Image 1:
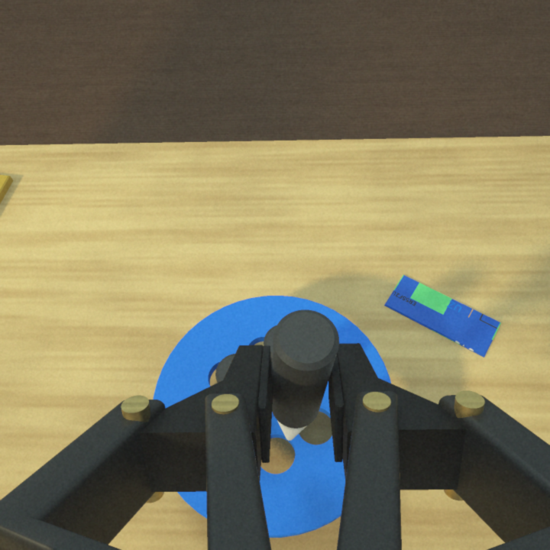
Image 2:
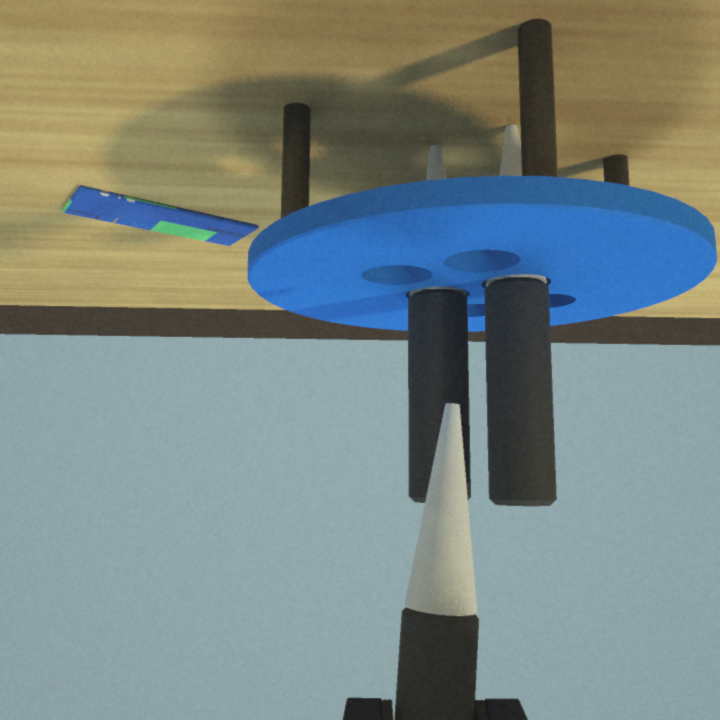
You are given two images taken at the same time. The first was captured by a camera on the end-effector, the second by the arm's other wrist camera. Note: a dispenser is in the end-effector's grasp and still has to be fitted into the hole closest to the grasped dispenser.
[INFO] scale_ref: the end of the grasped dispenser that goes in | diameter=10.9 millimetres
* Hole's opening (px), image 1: (275, 453)
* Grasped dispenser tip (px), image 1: (289, 436)
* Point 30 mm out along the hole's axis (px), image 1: (270, 429)
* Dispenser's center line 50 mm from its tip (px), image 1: (299, 377)
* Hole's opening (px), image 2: (481, 261)
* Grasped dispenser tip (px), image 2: (452, 404)
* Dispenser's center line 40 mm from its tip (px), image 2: (436, 673)
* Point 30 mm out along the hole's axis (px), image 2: (485, 445)
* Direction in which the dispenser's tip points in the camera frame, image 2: [0.08, -0.98, 0.17]
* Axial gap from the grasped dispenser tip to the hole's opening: 23.6 mm
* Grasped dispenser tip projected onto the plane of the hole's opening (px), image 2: (450, 260)
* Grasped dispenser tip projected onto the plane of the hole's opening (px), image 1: (292, 455)

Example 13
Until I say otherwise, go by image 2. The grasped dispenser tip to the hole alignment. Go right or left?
Right

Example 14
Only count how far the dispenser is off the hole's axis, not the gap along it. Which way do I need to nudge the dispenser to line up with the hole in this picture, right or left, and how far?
Right, 5.1 mm

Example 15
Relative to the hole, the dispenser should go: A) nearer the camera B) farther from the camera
B

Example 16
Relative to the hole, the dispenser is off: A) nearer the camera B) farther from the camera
A

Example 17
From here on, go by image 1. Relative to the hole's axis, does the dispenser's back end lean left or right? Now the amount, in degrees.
Right, 4.3°

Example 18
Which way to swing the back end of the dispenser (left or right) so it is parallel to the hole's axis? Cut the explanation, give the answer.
Left

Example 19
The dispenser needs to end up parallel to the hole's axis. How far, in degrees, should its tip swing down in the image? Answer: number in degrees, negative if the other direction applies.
+0.7

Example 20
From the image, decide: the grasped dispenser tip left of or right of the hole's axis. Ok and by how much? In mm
Right, 5.2 mm
